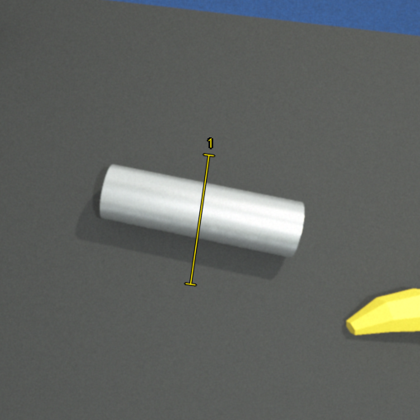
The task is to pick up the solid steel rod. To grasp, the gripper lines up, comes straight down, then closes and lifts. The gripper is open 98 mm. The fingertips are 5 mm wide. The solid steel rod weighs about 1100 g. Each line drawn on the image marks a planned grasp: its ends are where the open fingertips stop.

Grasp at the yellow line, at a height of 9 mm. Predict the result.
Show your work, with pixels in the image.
Open fingertips: [190, 284] and [209, 155]
Way in: clear.
The fingers overlap it by 28 mm from their tips.
Width at the pads: 37 mm
Once gripped, the pads press on it head-on.
Weight: about 1100 g
Center of mass: [200, 210], 1 mm horizontally from the middle of where it's gripped
The pads can hold that.
Answer: It's held firmly, and lifts cleanly.
